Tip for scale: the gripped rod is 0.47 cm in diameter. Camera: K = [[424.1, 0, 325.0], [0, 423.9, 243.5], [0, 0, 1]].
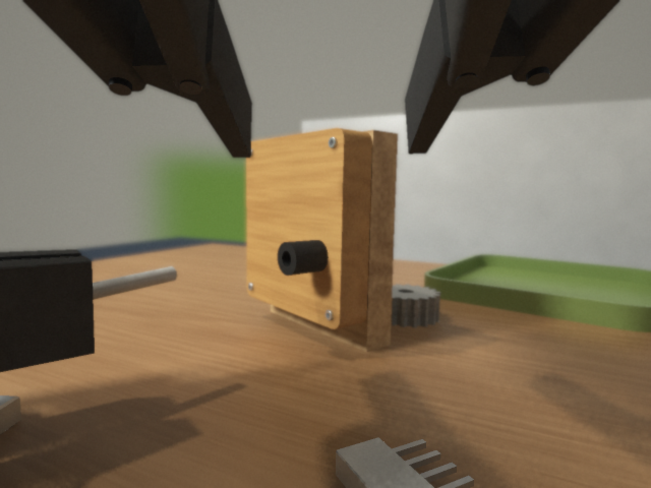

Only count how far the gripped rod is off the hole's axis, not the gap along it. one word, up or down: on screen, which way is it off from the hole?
down

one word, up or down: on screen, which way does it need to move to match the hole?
up

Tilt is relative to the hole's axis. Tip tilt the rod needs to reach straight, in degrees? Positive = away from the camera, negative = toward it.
-6.7°

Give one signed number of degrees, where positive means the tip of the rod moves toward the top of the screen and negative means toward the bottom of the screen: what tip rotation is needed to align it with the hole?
-6.1

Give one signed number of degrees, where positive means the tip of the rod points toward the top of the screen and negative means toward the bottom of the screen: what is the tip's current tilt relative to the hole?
6.1
